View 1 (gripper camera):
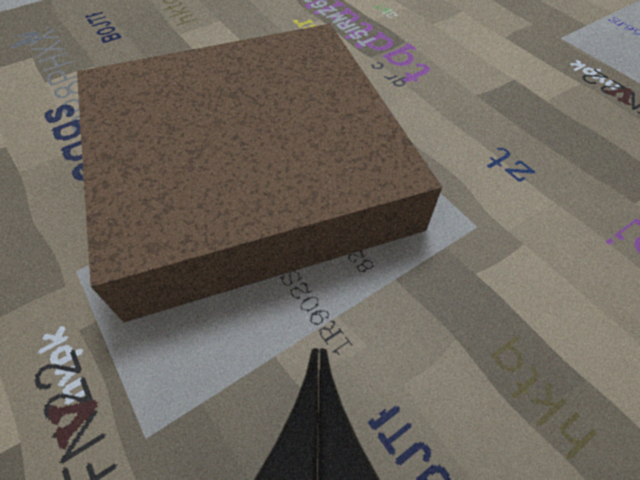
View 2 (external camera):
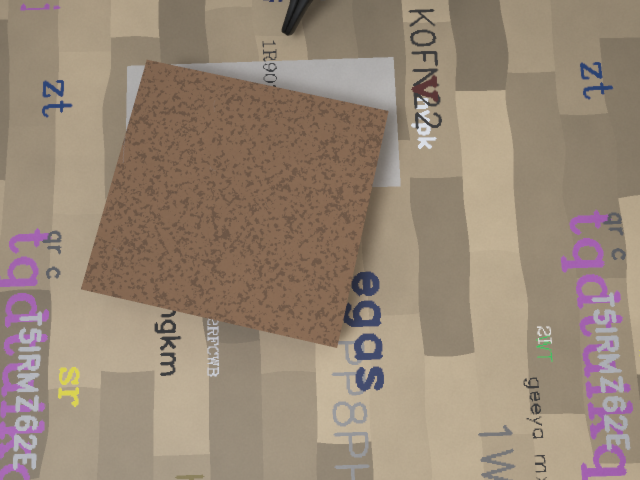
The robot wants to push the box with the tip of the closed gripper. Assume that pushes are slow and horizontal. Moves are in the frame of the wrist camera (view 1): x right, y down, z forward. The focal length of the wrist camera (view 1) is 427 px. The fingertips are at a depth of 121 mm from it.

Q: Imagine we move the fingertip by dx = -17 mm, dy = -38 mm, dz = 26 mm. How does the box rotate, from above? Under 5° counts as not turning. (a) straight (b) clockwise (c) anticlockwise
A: a

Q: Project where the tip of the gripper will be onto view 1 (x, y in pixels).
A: (269, 223)

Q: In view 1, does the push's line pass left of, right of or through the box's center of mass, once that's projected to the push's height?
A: Through it
